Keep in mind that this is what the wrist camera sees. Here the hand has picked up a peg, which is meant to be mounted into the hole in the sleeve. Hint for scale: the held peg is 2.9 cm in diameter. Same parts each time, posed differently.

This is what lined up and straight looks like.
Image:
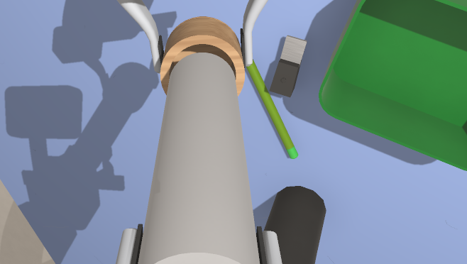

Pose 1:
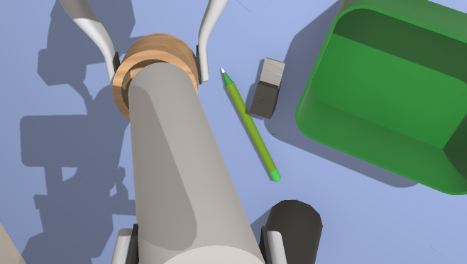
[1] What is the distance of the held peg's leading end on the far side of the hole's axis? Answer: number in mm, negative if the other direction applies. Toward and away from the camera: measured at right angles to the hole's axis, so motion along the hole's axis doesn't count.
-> -1.8
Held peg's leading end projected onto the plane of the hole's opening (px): [162, 90]

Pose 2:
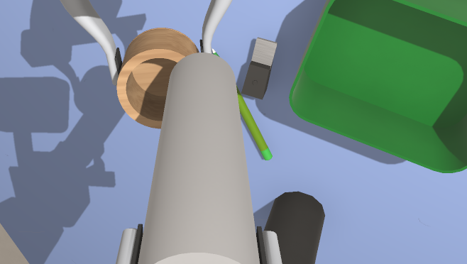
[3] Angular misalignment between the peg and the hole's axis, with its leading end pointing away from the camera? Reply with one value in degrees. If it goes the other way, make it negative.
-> 1
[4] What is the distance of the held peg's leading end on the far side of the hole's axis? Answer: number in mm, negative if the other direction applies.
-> -3.6
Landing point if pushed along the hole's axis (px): [202, 83]

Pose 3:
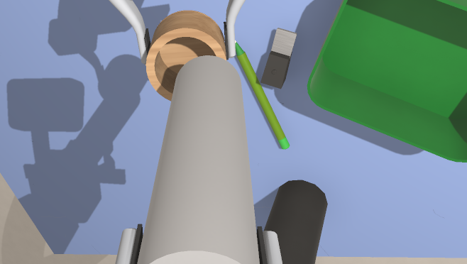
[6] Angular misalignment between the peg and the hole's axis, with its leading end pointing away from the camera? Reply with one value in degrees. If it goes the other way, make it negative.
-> 2
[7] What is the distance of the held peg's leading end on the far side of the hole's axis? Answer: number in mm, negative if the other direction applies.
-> 0.3
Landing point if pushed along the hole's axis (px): [208, 69]

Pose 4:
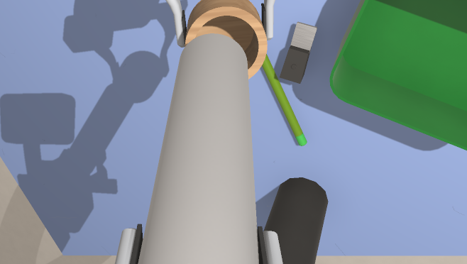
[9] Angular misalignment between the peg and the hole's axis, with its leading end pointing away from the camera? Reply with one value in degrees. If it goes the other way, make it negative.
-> -5
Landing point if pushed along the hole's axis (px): [212, 48]

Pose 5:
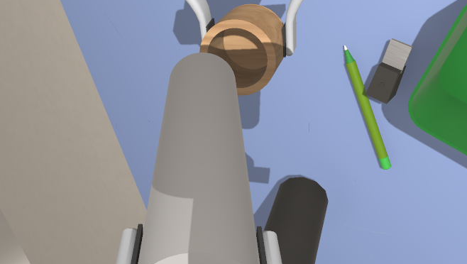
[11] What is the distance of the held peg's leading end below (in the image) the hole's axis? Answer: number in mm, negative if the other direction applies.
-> 1.2
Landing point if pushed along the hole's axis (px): [224, 59]
